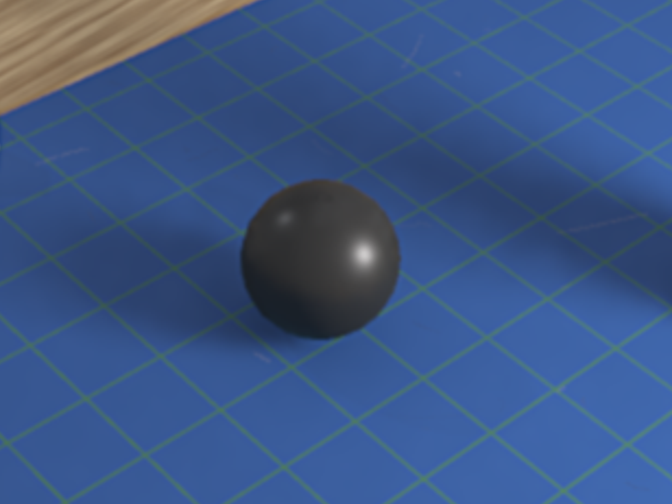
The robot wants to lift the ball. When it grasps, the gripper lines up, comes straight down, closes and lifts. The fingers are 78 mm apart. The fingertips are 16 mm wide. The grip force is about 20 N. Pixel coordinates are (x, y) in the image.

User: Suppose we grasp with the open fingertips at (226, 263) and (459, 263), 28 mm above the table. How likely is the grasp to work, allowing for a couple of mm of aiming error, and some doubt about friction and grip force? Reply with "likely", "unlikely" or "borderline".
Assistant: likely
